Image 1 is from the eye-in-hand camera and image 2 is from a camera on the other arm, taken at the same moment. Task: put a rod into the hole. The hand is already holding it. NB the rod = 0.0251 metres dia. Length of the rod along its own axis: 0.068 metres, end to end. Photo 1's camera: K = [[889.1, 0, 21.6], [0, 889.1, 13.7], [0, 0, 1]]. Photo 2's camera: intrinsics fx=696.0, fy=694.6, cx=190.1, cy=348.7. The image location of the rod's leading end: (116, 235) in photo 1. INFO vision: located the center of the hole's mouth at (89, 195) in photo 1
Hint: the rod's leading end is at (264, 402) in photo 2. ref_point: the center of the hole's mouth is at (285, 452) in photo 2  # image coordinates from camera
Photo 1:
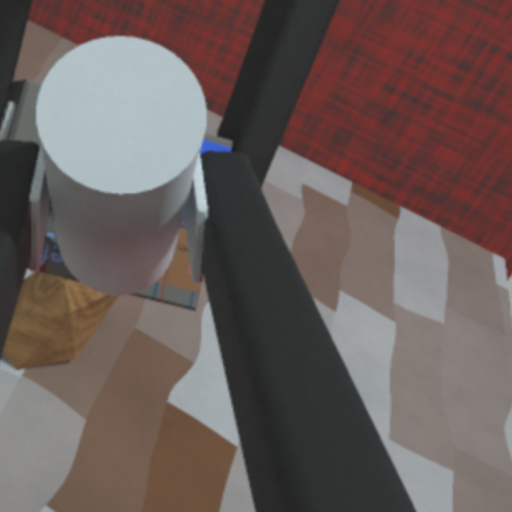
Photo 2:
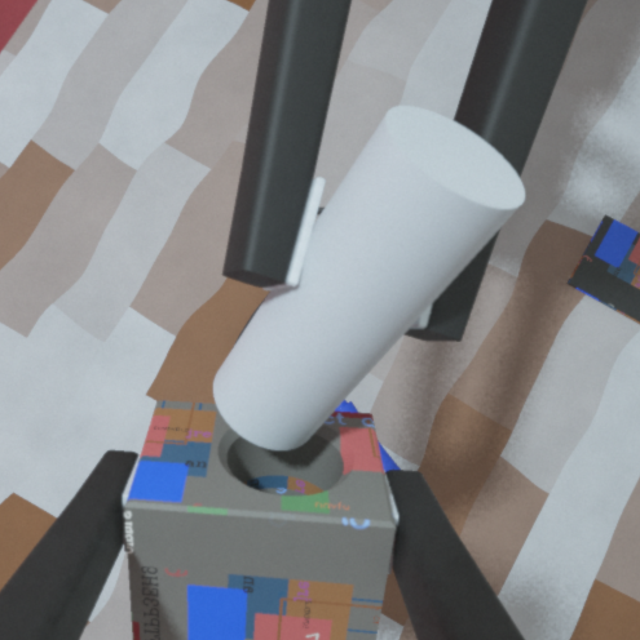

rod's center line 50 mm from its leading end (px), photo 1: (119, 153)
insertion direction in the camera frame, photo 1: [-0.26, 0.12, 0.96]
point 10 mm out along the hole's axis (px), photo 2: (288, 413)
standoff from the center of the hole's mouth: 8.3 mm
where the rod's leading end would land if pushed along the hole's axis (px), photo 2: (263, 432)
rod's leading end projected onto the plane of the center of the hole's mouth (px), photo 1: (102, 231)
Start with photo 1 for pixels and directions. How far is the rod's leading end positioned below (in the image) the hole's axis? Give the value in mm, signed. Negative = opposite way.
6.8
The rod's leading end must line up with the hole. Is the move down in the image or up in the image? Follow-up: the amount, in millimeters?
up, 6.8 mm
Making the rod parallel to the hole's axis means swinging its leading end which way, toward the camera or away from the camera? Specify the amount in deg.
toward, 25°
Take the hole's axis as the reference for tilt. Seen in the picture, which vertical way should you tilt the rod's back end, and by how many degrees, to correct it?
Down, 16°
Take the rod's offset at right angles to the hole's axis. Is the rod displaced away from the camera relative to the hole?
Yes
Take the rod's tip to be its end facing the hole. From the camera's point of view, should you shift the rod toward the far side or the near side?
The near side
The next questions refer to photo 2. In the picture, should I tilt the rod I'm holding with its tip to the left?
No
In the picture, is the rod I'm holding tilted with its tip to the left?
Yes
